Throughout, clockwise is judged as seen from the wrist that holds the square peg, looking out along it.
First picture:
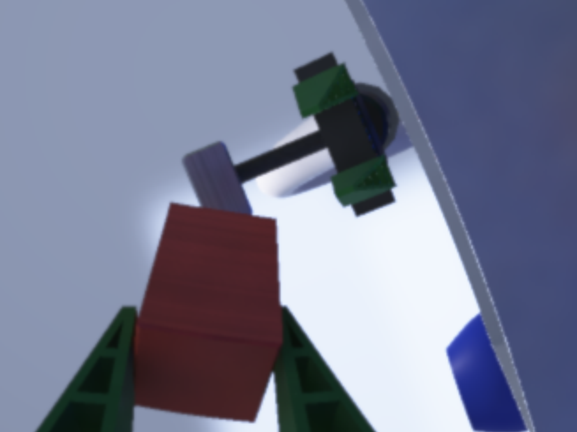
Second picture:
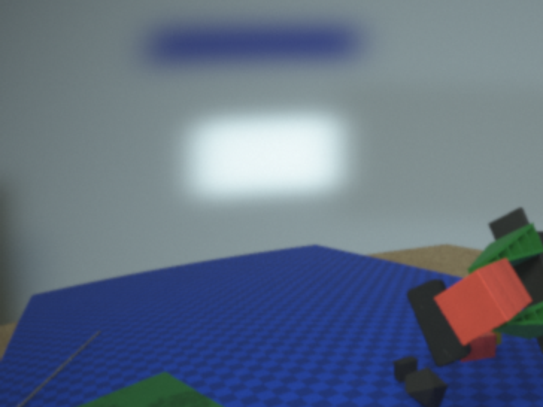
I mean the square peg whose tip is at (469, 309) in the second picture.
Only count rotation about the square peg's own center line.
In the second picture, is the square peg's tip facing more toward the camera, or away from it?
toward
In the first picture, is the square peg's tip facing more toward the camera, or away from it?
away
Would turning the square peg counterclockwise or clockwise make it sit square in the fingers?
counterclockwise
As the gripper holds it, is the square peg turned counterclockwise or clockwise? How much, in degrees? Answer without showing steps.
clockwise, 7°
